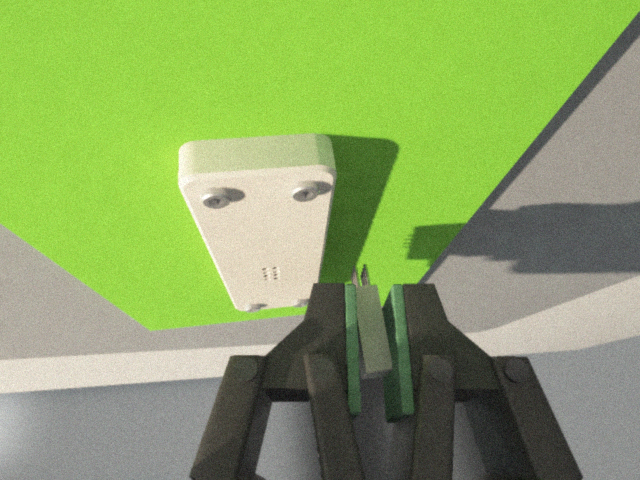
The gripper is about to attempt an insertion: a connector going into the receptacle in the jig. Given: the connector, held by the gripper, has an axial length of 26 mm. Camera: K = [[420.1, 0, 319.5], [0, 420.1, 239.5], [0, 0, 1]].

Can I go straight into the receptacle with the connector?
No. Twist the connector 3° clockwise, as seen from its tail end. Shift the connector 22 mm to the left and 1 mm nearer to the camera. Then push it straight in.
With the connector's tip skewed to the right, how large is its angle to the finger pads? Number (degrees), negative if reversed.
-7
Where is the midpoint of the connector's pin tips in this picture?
x=358, y=270
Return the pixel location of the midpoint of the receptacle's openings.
x=271, y=273
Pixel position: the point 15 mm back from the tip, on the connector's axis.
x=368, y=327
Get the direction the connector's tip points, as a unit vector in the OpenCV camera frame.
[-0.12, -0.90, 0.41]
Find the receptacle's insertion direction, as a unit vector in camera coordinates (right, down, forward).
[-0.12, -0.90, 0.41]
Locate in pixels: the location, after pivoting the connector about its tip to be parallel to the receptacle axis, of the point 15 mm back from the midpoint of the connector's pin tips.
x=368, y=328
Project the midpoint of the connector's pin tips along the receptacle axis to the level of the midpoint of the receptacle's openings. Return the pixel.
x=357, y=265
